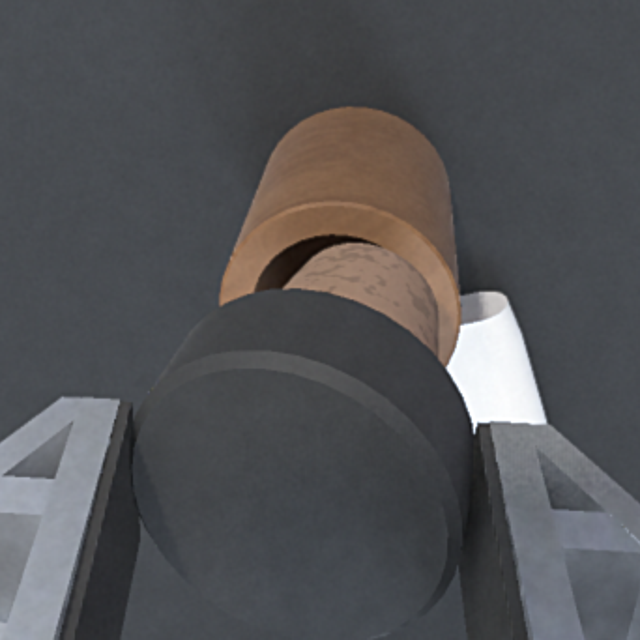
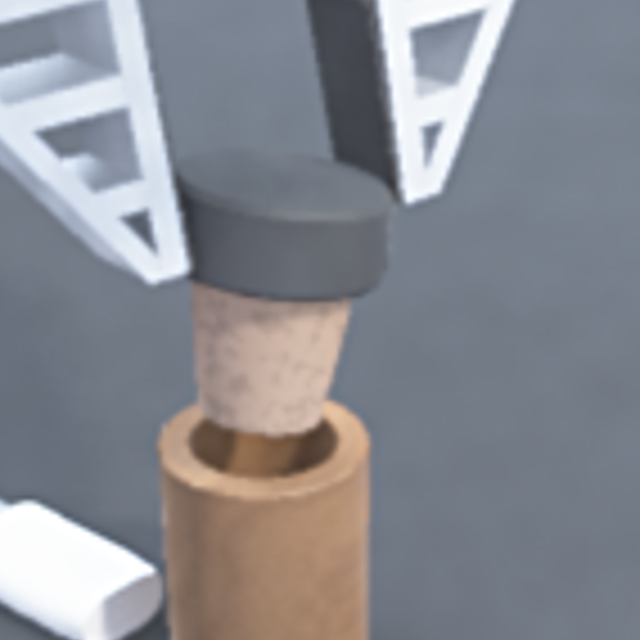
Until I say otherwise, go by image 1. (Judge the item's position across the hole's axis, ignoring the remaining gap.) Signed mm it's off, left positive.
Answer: -3 mm
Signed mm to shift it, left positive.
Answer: 3 mm
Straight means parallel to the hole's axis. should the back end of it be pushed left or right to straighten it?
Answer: right
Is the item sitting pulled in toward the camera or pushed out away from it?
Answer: Pulled in toward the camera, 6 mm.
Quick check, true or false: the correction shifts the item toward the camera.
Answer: False
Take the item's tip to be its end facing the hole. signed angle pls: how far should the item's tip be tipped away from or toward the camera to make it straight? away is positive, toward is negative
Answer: +4°
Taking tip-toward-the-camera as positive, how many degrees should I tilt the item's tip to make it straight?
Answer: -4 degrees
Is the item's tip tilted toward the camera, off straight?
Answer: Yes.
